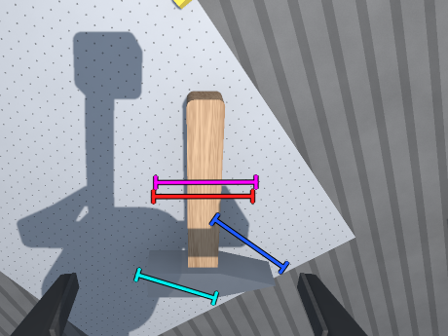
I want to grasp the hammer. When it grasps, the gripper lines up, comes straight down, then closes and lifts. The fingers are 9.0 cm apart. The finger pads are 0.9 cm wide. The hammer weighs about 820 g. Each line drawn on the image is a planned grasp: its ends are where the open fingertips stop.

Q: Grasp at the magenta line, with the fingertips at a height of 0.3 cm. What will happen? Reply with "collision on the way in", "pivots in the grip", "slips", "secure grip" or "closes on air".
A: pivots in the grip
